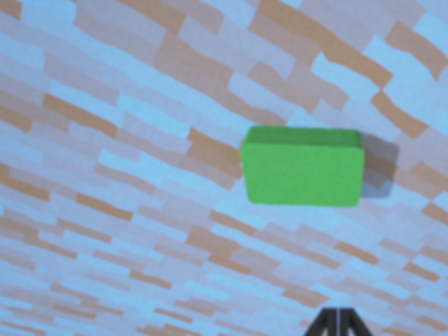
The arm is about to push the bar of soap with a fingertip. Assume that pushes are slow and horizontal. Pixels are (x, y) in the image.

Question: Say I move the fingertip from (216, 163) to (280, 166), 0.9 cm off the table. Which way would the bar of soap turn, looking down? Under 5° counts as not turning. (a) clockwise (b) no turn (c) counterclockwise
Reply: b
